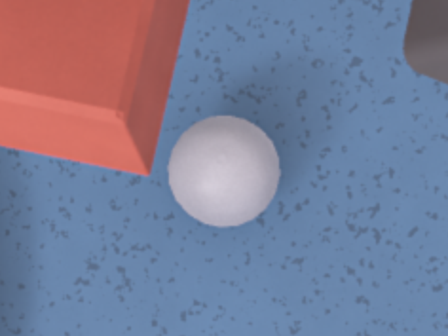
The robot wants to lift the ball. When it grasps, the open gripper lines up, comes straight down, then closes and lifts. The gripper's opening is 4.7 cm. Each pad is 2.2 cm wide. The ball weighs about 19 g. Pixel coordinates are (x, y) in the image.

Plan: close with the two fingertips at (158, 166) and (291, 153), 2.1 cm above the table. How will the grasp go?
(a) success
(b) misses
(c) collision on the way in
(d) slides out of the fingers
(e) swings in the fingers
a
